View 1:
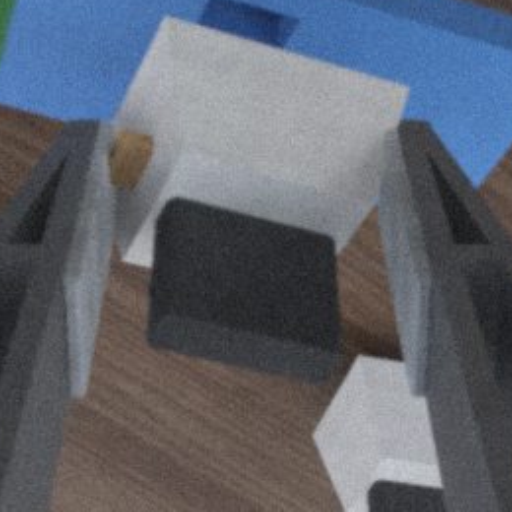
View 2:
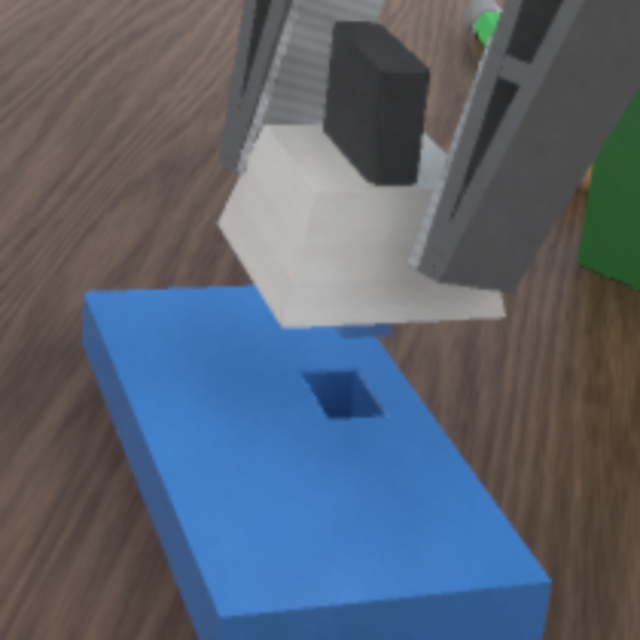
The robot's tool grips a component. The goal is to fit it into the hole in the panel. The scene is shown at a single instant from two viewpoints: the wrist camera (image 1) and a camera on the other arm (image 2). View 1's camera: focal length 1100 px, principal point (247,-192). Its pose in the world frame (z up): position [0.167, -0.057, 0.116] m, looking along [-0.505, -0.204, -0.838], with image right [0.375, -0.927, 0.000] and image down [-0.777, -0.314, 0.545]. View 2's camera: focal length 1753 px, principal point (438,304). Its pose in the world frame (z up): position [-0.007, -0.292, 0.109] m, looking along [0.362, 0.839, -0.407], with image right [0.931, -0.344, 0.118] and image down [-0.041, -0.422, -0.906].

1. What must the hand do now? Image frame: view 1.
It's lined up and straight, so push it straight in.

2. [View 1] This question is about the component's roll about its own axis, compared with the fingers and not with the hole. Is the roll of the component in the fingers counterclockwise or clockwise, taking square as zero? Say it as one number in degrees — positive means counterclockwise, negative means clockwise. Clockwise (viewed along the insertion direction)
-22

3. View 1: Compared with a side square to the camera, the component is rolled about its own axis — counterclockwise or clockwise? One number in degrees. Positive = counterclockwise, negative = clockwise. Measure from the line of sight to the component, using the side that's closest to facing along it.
-22

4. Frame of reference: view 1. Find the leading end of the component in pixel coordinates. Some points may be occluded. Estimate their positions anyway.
(246,85)

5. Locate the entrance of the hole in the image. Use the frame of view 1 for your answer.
(246,27)

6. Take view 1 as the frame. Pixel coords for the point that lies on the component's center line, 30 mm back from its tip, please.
(245,293)

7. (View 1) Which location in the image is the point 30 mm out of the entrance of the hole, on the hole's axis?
(246,208)

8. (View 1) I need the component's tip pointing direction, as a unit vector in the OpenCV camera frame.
[0.00, -0.55, 0.84]

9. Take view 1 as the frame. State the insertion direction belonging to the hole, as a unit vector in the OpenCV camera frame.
[0.00, -0.55, 0.84]

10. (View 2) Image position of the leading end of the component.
(351,317)

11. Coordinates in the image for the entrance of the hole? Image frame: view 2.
(343,392)

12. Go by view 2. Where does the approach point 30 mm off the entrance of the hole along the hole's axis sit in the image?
(366,180)

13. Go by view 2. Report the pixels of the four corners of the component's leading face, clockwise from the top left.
(314,299), (360,297), (388,336), (340,338)

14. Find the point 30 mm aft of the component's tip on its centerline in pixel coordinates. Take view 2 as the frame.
(374,96)

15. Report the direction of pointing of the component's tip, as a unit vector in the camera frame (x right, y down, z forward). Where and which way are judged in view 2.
[-0.12, 0.91, 0.41]

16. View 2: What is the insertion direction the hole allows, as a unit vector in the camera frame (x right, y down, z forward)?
[-0.12, 0.91, 0.41]

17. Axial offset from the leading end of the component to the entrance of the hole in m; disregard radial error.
0.0109 m

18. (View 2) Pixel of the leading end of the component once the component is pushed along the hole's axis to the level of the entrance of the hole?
(342,392)

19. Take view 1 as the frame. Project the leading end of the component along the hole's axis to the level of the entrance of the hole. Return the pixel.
(246,26)
